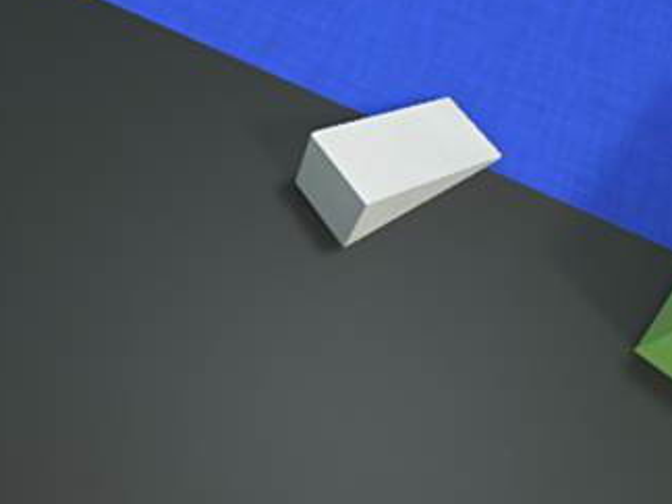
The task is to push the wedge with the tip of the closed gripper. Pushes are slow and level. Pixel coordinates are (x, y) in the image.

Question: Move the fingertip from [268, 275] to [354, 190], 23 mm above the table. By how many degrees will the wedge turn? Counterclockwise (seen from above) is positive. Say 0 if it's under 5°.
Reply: 0
